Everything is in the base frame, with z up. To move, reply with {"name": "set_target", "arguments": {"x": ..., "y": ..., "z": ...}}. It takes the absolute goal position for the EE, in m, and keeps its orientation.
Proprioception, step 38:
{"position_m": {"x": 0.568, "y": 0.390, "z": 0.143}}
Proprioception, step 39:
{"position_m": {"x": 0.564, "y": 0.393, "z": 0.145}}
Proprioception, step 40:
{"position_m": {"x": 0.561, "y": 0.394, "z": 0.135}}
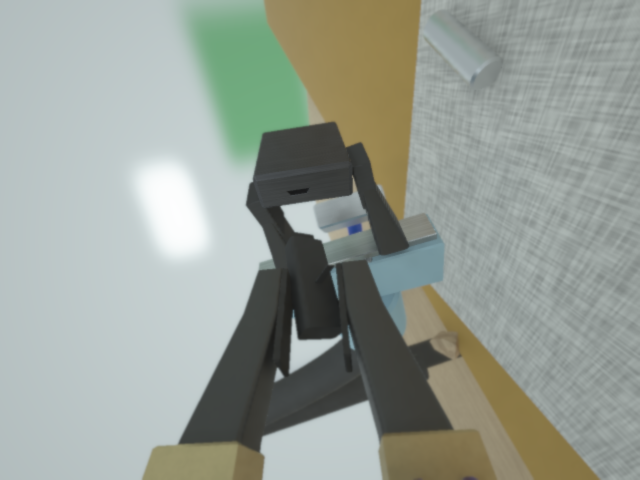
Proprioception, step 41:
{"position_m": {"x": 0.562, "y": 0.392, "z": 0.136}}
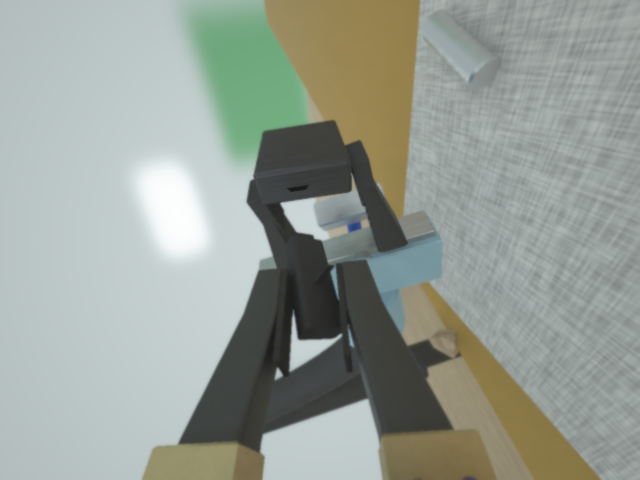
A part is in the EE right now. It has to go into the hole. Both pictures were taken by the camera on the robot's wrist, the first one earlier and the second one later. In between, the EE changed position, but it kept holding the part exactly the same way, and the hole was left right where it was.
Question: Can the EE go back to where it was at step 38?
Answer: {"name": "set_target", "arguments": {"x": 0.568, "y": 0.390, "z": 0.143}}
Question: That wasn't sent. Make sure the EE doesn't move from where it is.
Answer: {"name": "set_target", "arguments": {"x": 0.562, "y": 0.392, "z": 0.136}}
